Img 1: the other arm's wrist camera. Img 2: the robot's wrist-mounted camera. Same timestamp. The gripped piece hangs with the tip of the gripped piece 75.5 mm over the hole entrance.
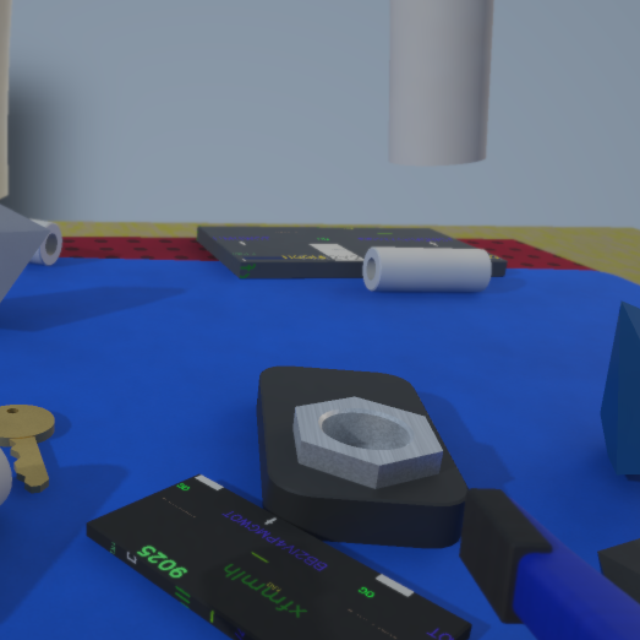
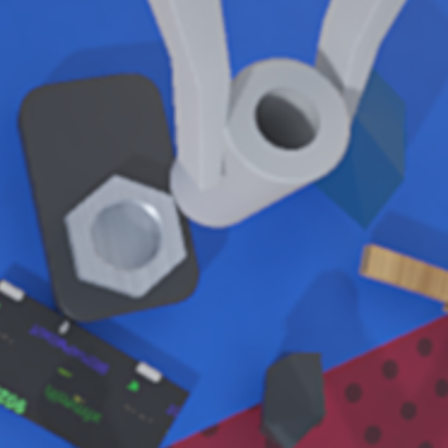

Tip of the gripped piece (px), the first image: (436, 159)
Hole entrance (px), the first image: (365, 427)
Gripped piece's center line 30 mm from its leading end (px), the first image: (440, 33)
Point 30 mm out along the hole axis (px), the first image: (380, 328)
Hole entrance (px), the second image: (127, 235)
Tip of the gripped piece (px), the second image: (216, 182)
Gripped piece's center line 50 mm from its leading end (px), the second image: (265, 138)
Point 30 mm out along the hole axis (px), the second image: (147, 222)
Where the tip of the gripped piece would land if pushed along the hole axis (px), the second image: (148, 224)
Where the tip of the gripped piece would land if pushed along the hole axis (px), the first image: (392, 425)
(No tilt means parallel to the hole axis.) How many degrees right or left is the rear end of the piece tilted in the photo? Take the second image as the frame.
8° left.
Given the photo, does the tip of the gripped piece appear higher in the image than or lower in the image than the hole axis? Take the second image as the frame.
Higher
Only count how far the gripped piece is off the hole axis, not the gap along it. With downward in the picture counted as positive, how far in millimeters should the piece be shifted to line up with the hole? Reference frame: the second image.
+4.4 mm
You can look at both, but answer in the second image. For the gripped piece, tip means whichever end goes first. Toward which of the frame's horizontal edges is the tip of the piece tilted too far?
Toward the top edge
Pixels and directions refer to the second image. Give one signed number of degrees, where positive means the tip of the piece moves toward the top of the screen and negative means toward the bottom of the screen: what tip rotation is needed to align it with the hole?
-2
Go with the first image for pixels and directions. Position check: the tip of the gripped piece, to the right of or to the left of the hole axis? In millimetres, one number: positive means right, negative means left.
7.4
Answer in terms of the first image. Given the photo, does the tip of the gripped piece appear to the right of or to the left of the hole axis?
Right
